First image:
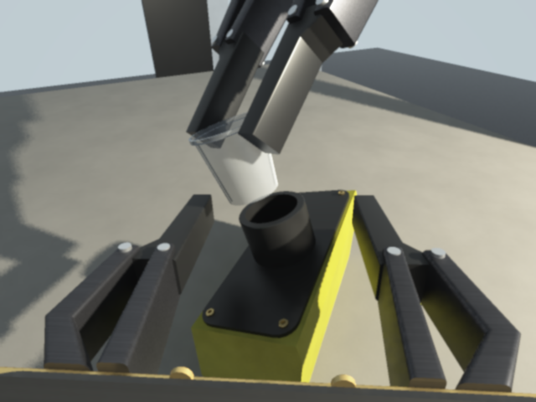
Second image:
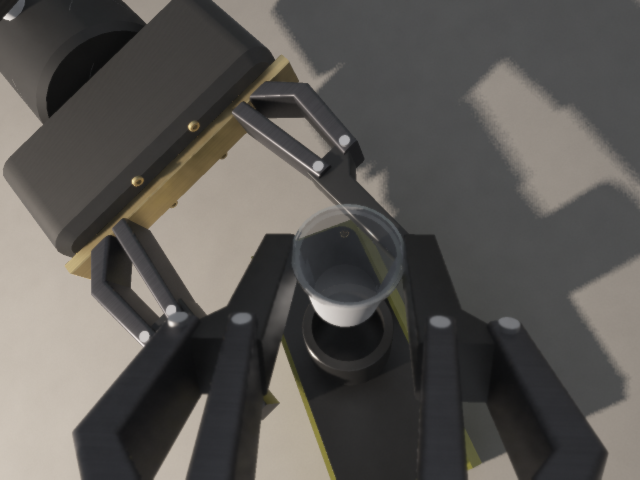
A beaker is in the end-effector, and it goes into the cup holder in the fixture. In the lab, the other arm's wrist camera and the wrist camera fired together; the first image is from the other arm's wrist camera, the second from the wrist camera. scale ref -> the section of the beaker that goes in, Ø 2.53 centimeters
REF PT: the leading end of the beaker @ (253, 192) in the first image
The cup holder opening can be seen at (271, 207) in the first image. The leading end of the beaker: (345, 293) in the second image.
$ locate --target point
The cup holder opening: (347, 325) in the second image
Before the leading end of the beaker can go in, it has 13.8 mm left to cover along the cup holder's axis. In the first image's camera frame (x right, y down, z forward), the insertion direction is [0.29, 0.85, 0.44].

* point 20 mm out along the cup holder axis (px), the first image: (259, 173)
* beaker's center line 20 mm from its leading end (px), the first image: (238, 154)
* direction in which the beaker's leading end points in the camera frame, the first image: [0.33, 0.86, 0.39]
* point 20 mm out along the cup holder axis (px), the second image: (346, 307)
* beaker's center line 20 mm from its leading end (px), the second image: (346, 272)
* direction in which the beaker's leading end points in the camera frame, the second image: [0.00, 0.45, 0.89]
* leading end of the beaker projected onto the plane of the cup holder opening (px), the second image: (346, 306)
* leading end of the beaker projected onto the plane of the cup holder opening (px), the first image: (261, 215)
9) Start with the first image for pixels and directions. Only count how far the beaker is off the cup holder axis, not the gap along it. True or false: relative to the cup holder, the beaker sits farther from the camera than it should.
False
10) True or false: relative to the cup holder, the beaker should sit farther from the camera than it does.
True
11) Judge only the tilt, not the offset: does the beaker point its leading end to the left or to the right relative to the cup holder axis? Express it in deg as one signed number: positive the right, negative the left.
+2
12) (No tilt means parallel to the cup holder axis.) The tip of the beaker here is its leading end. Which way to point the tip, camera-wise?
Away from the camera.
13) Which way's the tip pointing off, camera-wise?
Toward the camera.
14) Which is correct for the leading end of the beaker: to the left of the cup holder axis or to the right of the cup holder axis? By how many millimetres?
5.9 mm left
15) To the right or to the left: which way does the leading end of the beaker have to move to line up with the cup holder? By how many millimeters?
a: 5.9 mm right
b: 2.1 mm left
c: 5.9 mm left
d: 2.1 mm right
a
